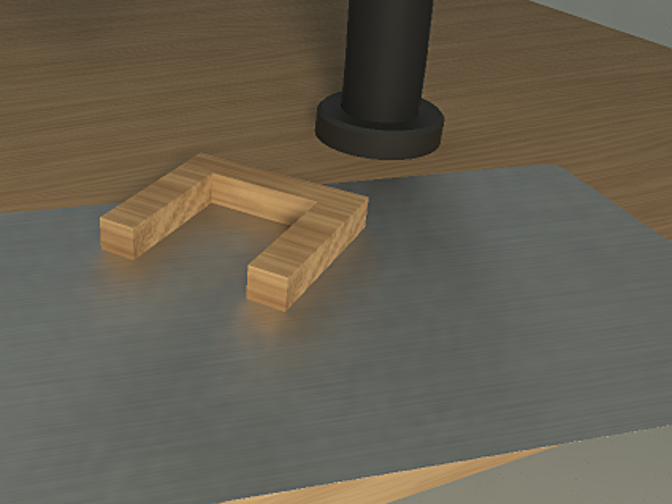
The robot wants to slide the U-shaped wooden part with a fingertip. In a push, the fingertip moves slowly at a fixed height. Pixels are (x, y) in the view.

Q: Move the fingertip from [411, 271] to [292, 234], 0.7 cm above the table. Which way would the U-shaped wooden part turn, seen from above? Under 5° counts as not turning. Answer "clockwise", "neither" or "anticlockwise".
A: neither
